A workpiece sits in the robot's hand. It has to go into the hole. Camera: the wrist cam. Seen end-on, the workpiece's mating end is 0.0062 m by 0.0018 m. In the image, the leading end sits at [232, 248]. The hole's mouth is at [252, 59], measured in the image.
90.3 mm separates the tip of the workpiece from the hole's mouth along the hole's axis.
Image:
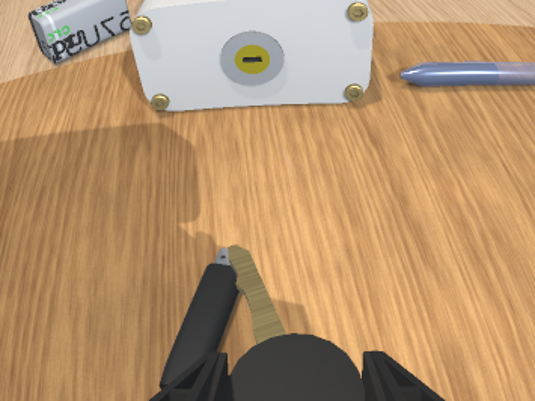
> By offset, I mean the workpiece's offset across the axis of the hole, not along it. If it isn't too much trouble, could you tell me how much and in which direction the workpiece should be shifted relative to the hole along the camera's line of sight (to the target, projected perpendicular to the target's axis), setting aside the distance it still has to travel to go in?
2.9 mm away from the camera
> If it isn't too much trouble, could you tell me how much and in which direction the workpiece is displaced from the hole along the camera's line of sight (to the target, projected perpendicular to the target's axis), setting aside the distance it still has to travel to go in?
2.9 mm toward the camera
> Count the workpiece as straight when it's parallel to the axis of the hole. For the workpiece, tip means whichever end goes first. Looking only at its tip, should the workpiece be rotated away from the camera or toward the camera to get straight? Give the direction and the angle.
Toward the camera, 3°
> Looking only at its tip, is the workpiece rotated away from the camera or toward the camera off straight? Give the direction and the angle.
Away from the camera, 3°
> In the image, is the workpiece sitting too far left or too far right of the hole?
Left
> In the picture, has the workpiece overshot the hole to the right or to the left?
It has overshot to the left.
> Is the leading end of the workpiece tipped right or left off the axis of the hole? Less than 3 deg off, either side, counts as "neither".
Left
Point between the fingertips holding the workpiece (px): [295, 373]
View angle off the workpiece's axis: 50 deg
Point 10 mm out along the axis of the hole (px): [250, 73]
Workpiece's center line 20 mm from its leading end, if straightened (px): [226, 323]
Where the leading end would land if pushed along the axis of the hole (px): [250, 52]
